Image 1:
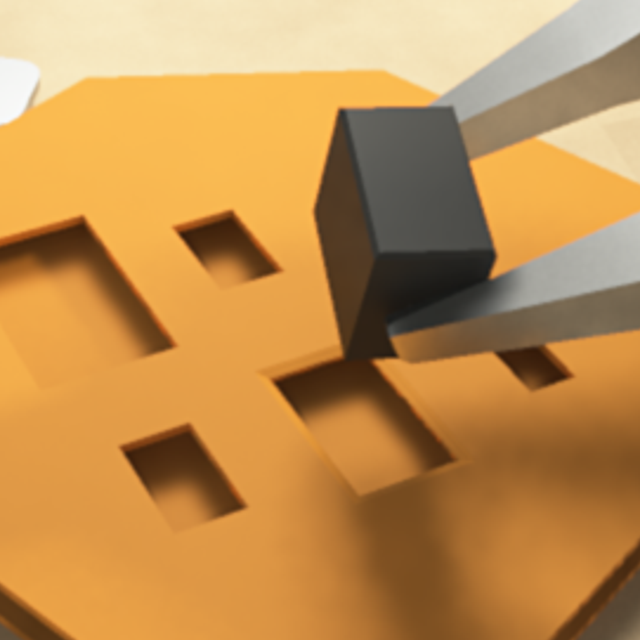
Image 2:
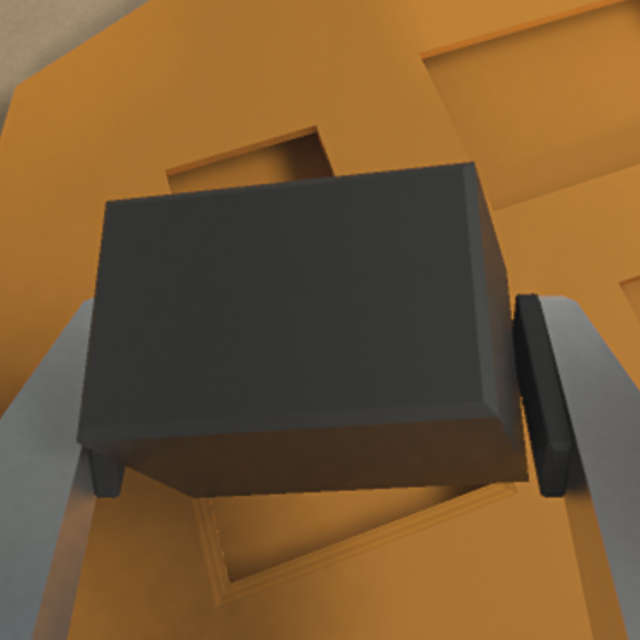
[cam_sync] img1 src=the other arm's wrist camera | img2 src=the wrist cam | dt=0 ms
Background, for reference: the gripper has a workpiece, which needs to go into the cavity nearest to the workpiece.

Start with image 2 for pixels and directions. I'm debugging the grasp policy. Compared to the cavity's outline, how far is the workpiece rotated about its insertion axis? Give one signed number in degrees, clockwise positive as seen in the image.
19°
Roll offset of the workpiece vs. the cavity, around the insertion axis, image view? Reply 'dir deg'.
cw 19
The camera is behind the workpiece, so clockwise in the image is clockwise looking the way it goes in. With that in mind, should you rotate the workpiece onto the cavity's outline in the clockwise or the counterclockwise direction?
Rotate it in the counterclockwise direction.
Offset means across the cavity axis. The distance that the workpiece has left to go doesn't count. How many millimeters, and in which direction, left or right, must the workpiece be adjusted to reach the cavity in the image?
2 mm, left
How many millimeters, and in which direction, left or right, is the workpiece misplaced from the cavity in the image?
2 mm, right
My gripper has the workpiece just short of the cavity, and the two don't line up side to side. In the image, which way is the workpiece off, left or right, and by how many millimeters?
Right, 2 mm
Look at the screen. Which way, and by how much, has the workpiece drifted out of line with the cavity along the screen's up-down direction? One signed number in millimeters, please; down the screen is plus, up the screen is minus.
+2 mm
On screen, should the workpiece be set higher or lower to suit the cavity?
higher
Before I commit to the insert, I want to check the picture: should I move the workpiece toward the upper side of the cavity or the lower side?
Move it toward the upper side in the picture.
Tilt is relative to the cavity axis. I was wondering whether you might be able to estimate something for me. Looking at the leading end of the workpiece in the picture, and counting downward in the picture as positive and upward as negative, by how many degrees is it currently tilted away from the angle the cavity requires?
-4°
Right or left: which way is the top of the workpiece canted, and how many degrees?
Left, 13 degrees
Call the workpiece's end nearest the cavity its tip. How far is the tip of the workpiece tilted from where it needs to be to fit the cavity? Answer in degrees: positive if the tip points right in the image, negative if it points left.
+13°
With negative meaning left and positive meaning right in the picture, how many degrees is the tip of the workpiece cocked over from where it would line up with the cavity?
13°
